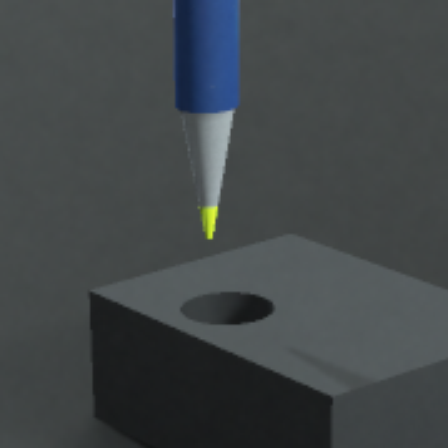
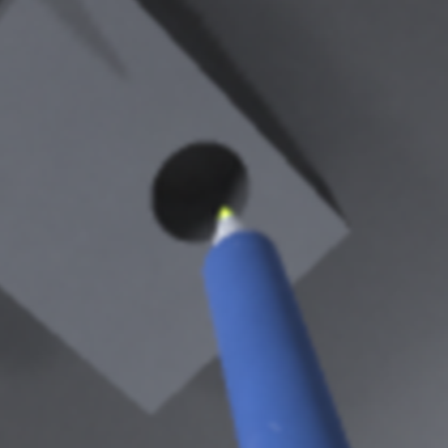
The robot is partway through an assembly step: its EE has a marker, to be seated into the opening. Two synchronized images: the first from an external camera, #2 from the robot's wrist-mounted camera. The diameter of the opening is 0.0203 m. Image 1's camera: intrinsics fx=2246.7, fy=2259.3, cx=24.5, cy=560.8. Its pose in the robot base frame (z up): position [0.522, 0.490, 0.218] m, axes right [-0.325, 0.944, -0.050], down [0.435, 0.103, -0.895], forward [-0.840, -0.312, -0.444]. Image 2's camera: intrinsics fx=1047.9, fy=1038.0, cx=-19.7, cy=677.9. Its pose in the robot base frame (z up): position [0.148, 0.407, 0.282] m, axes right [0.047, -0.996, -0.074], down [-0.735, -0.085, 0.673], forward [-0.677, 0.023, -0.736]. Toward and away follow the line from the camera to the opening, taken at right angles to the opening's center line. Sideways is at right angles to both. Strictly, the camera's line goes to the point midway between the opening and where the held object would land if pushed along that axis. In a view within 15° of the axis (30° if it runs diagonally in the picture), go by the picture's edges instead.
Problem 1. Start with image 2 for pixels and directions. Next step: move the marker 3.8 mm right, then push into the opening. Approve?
No. That move goes the wrong way. Move the marker 3.8 mm left. Then guide it straight in.
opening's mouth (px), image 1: (227, 308)
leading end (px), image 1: (209, 237)
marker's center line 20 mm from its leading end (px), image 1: (207, 145)
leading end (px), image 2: (225, 212)
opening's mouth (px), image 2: (199, 193)
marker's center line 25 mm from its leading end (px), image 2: (239, 260)
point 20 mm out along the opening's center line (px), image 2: (208, 227)
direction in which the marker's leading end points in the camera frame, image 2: [0.07, -0.67, 0.74]
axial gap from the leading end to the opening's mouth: 16.1 mm
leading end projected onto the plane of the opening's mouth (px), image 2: (218, 186)
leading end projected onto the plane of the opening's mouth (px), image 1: (209, 309)
